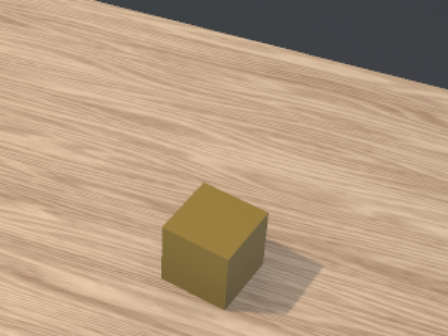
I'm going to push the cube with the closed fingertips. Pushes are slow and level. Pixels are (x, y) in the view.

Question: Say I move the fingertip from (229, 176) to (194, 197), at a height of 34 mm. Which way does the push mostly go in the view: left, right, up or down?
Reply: left

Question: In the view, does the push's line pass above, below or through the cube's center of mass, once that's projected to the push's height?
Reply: Above it

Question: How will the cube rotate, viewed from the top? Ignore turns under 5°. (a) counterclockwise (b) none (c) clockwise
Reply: a
